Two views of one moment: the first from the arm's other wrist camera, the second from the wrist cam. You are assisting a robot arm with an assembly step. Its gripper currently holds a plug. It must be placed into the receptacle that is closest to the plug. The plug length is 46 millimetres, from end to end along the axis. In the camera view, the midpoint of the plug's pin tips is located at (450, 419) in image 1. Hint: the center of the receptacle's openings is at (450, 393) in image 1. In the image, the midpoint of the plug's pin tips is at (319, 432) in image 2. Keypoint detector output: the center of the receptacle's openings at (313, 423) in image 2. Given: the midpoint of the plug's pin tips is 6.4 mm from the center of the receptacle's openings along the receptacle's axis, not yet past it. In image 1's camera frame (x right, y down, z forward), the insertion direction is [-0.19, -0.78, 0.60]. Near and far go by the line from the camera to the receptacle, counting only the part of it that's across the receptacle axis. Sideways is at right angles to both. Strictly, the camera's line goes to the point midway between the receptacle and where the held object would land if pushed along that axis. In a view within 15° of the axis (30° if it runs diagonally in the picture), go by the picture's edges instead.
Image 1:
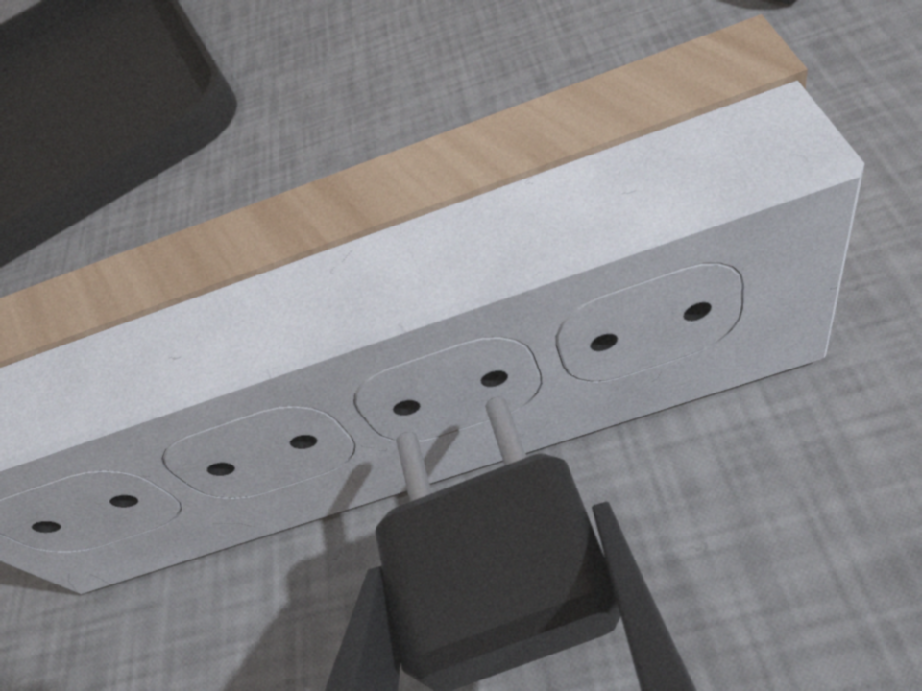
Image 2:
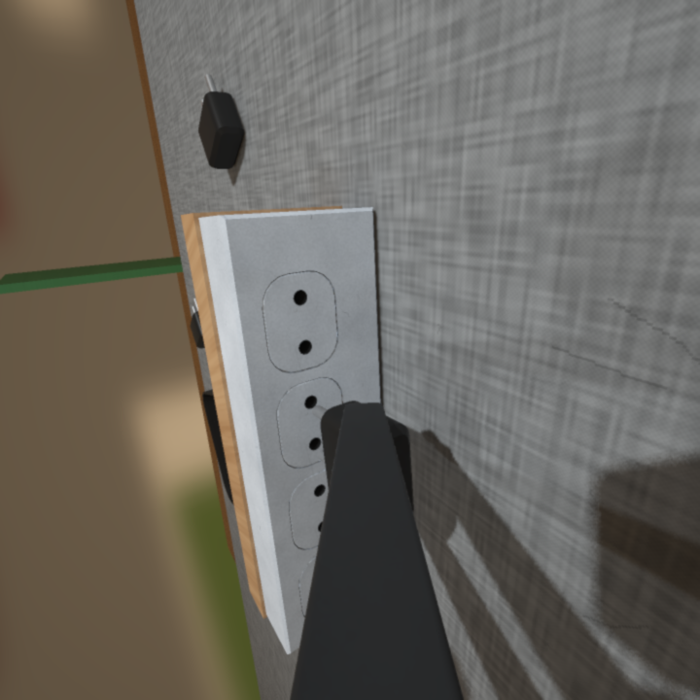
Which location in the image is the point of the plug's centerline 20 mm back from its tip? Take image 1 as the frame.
(476, 508)

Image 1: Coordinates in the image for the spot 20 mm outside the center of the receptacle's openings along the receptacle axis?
(469, 480)

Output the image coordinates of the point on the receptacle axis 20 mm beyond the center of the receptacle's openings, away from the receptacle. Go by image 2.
(339, 444)

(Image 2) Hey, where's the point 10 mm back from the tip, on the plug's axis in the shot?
(332, 441)

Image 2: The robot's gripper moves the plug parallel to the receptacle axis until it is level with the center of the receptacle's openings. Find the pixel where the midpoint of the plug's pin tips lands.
(311, 426)

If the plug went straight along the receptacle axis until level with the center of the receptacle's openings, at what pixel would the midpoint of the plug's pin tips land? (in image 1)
(444, 392)

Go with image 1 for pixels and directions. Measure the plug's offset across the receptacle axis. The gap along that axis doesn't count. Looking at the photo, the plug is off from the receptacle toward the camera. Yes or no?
Yes

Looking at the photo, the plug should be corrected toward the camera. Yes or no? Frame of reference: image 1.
No

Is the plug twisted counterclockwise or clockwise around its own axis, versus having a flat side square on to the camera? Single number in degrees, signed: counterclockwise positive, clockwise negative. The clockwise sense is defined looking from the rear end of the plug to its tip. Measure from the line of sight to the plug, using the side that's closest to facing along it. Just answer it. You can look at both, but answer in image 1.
8

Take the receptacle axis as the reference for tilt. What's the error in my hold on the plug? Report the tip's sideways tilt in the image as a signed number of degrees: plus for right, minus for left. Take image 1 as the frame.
-4°

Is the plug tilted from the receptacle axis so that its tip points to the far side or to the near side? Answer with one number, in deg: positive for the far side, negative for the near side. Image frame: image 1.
2

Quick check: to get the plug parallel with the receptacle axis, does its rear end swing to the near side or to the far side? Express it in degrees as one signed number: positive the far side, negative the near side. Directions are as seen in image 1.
2

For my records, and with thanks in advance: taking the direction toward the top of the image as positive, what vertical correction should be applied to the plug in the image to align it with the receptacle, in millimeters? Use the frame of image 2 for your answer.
+1.2 mm

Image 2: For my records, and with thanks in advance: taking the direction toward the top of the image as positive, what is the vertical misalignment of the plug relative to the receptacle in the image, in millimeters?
-1.2 mm
